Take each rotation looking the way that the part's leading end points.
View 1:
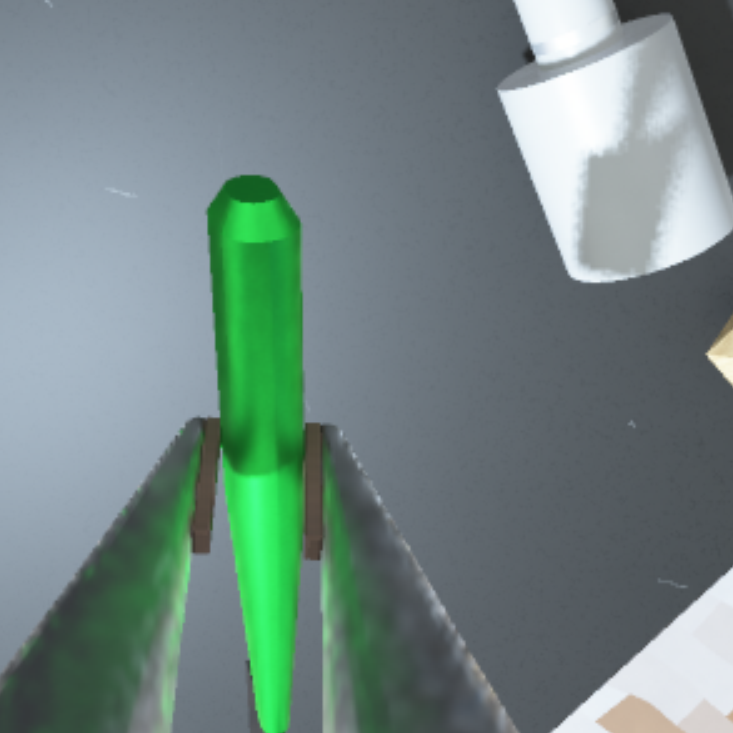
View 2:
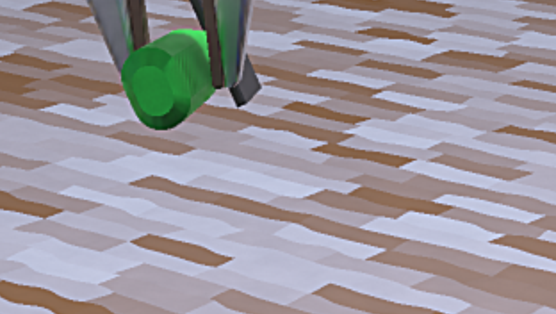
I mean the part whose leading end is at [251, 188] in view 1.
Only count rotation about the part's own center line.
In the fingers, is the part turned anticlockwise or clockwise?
clockwise
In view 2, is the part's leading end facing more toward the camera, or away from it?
toward
